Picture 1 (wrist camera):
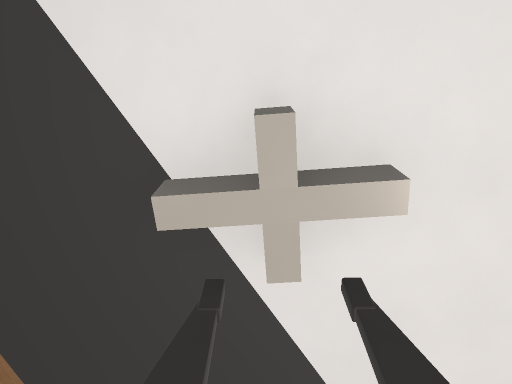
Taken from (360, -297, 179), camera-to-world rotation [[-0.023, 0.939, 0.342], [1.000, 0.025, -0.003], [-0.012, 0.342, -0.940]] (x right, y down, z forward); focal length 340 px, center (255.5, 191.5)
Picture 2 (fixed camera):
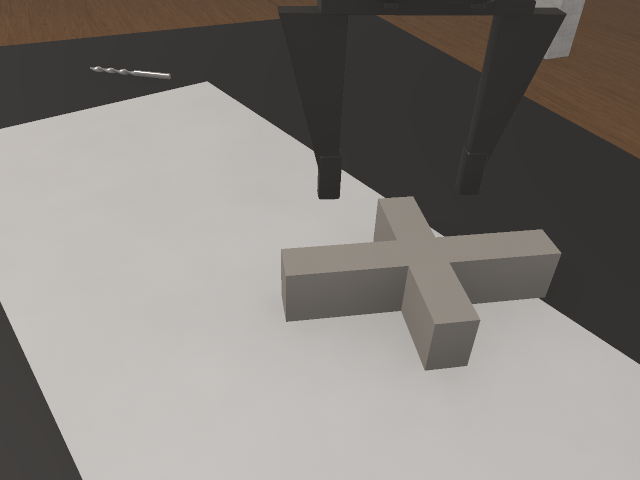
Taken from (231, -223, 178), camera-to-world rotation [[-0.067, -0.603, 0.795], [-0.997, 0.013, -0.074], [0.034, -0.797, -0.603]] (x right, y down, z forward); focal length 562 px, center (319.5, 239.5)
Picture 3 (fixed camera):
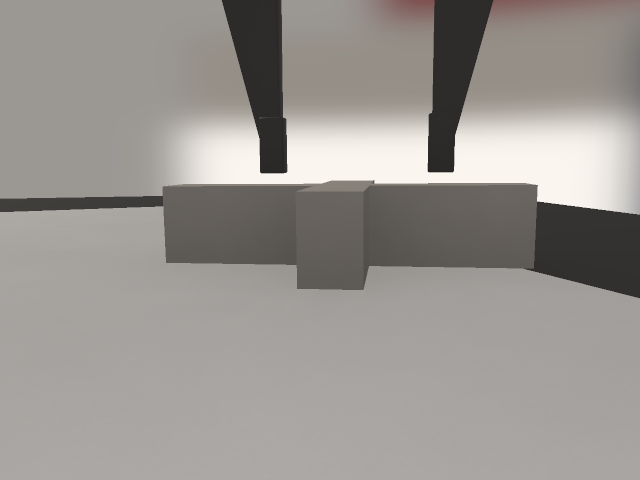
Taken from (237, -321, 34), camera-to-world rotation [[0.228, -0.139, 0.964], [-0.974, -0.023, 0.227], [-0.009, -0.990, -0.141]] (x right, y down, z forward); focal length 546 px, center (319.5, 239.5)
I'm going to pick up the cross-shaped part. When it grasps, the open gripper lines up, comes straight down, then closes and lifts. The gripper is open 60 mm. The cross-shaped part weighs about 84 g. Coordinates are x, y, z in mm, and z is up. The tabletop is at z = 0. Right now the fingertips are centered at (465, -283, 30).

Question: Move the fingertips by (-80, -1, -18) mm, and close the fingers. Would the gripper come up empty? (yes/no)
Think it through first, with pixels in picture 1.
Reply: Open fingertips: (224, 124) and (348, 122)
Their height above the table: 12 mm
Way in: clear.
The fingers overlap it by 15 mm from their tips.
Width at the pads: 17 mm
Once gripped, the pads press on it head-on.
Weight: about 84 g
Center of mass: (278, 196), 37 mm horizontally from the middle of where it's gripped
The pads can hold that.
Answer: no
